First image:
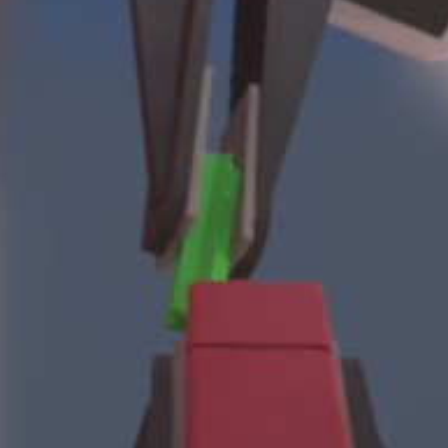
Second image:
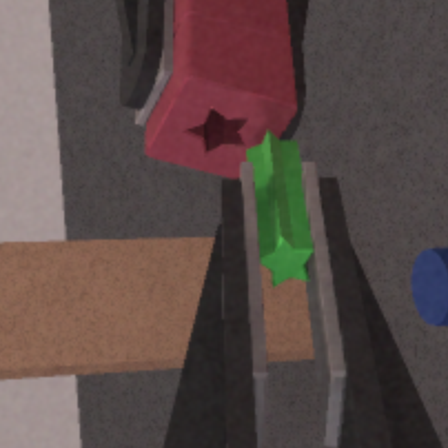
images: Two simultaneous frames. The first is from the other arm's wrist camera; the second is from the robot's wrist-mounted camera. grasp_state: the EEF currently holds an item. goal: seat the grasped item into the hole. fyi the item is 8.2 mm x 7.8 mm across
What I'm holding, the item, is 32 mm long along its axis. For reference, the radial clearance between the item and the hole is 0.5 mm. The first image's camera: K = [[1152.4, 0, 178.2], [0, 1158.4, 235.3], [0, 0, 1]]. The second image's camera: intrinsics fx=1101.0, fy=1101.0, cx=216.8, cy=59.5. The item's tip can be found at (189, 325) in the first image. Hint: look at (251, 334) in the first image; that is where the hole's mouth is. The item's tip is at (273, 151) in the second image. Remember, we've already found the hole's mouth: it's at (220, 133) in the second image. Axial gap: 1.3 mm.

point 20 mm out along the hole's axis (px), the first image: (245, 256)
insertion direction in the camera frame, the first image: [-0.01, 0.54, -0.84]
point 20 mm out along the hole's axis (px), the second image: (222, 234)
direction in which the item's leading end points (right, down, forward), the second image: [-0.01, -0.39, 0.92]
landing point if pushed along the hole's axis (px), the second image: (272, 145)
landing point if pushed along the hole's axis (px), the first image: (189, 331)
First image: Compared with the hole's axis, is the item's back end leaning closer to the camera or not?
yes
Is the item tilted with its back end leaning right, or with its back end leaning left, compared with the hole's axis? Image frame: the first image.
right
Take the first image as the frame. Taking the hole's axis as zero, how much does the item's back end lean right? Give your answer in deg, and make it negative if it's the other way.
9
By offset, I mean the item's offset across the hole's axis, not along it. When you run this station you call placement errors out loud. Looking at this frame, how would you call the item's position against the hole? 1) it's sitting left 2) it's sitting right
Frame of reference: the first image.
1
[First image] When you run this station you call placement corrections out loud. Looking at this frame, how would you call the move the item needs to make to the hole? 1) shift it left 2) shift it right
2
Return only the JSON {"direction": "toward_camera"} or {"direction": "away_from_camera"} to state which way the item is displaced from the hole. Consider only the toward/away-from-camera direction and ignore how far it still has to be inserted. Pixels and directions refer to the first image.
{"direction": "toward_camera"}
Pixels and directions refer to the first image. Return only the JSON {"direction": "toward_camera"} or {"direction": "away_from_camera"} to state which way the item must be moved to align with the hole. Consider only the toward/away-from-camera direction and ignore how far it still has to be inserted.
{"direction": "away_from_camera"}
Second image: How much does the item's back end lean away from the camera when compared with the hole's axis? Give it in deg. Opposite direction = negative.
-20
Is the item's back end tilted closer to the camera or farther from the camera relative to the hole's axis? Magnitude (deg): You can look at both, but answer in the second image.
closer, 20°
